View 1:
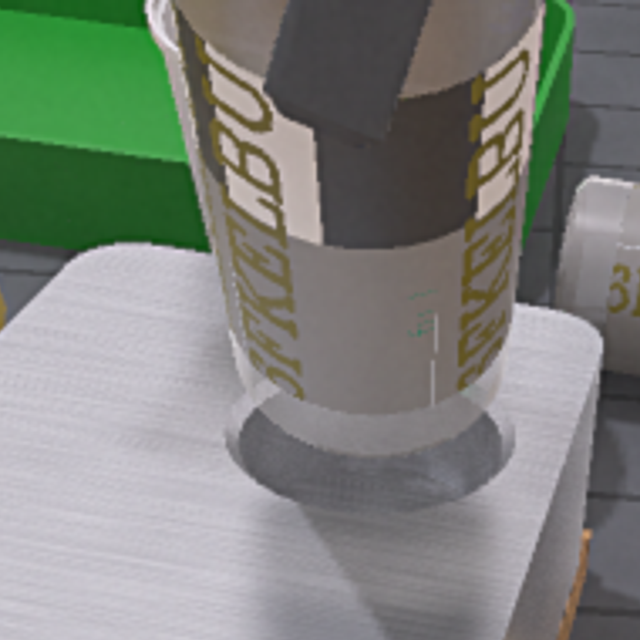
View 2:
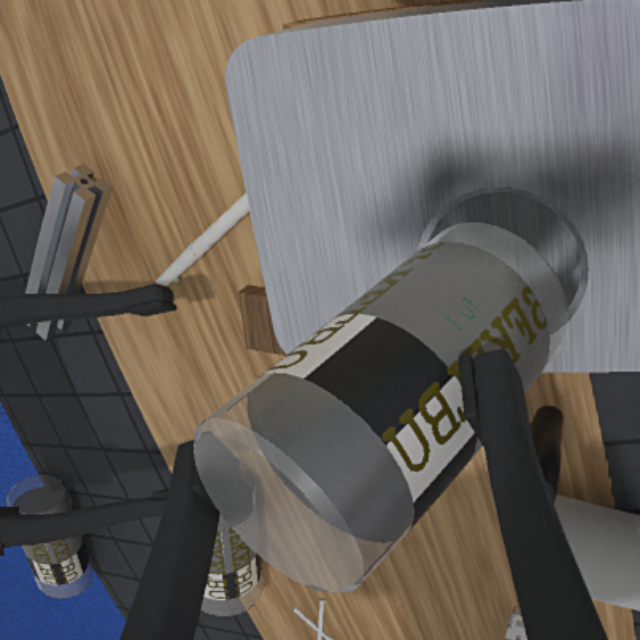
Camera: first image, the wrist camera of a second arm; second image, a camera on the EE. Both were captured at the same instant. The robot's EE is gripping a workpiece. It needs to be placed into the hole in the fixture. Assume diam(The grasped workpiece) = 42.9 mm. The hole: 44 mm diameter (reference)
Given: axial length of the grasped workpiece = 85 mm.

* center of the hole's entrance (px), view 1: (371, 430)
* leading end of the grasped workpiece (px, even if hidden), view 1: (372, 349)
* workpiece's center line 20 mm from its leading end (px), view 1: (369, 259)
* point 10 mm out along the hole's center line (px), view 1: (370, 375)
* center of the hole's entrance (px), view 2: (501, 270)
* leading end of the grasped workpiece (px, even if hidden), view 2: (496, 294)
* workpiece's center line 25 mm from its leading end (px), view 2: (444, 347)
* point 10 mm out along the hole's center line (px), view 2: (497, 286)
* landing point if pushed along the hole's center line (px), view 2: (502, 272)
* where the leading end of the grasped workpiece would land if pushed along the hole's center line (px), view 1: (374, 430)
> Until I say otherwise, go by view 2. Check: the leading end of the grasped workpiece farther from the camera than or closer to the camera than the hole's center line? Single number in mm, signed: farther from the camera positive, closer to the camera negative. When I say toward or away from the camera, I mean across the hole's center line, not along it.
0
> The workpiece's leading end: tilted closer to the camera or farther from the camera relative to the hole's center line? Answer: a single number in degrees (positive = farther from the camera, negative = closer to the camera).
-13
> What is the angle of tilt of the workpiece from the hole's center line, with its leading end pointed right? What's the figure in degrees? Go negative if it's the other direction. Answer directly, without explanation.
20
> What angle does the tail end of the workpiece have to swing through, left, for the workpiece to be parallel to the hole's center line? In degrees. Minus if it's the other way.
-20
